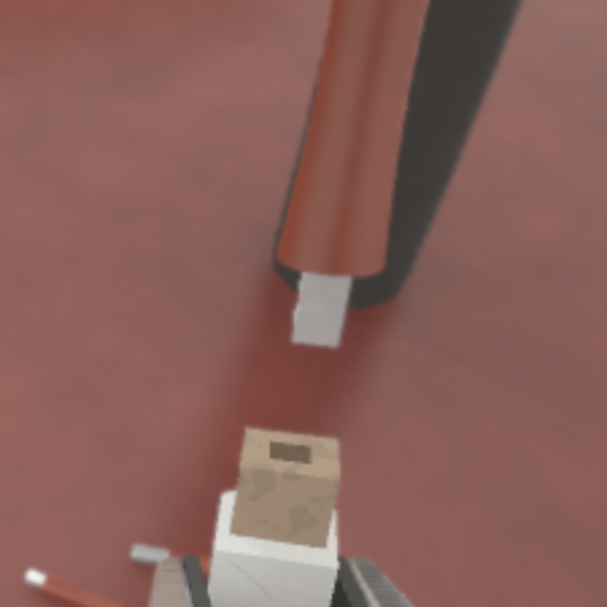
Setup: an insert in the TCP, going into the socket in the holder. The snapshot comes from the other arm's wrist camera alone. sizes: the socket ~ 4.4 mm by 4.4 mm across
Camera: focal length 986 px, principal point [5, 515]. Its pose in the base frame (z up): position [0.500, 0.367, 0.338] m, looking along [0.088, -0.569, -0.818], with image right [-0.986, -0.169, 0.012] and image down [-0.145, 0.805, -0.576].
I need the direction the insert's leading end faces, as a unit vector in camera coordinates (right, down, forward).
[0.00, 0.83, 0.55]

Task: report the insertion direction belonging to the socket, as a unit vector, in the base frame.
[-0.06, 0.41, -0.91]

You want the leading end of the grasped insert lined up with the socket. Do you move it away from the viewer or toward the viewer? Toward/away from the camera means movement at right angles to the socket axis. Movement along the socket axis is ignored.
away

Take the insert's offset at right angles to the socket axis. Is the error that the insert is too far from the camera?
No

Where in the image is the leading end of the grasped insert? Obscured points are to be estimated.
[314, 336]

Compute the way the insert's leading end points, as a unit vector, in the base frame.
[-0.07, 0.36, -0.93]

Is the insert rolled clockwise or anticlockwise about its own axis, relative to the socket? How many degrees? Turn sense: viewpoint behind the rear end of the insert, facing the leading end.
Hard to tell from this view: probably between 23 deg clockwise and 5 deg anticlockwise. A closer look or another angle would help.

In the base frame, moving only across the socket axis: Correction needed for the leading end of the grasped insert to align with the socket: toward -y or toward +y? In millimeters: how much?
10 mm -y

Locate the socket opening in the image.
[290, 452]

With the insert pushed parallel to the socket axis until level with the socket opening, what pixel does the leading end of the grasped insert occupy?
[284, 498]

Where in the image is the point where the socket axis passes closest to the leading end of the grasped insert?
[319, 300]

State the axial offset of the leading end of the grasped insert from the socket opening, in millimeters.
17

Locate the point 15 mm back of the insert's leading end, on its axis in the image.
[347, 163]

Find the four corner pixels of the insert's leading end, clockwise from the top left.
[293, 325], [337, 330], [337, 347], [292, 342]

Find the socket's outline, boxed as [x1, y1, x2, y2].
[269, 441, 312, 464]

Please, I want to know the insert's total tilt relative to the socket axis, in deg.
4

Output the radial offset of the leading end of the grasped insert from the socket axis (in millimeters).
11
